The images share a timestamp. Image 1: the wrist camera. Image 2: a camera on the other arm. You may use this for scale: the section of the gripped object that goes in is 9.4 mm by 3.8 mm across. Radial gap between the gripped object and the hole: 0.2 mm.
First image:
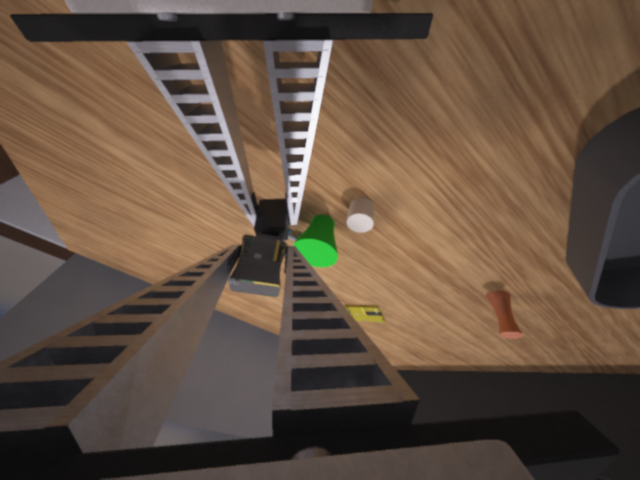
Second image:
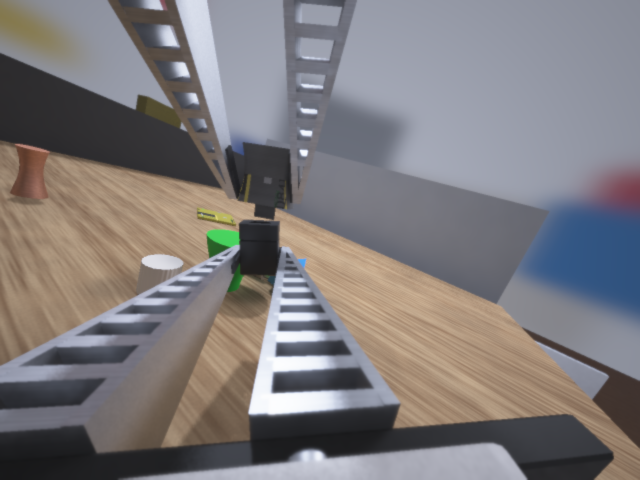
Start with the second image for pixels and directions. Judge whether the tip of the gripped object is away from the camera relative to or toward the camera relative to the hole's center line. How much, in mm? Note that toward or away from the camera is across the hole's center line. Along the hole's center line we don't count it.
0.6 mm toward
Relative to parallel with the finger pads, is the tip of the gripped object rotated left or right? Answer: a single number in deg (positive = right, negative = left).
-5
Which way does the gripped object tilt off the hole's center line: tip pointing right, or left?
left
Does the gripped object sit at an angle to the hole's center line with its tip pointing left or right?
left
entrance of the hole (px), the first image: (271, 234)
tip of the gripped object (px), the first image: (267, 237)
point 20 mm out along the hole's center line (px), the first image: (267, 265)
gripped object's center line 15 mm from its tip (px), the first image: (261, 261)
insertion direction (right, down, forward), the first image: [-0.06, -0.76, 0.64]
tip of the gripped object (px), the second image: (265, 218)
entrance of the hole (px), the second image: (260, 222)
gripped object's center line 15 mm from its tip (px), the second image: (269, 184)
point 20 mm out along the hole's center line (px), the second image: (260, 176)
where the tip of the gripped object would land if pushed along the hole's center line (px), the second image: (265, 222)
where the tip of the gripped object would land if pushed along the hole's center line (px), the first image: (267, 234)
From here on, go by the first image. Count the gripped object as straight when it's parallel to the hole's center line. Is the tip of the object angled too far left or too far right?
Too far right
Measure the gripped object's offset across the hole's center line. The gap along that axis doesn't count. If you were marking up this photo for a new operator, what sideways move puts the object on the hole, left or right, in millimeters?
Right, 2.1 mm
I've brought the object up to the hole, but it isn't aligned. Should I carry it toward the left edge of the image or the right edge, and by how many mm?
The right edge, 2.1 mm
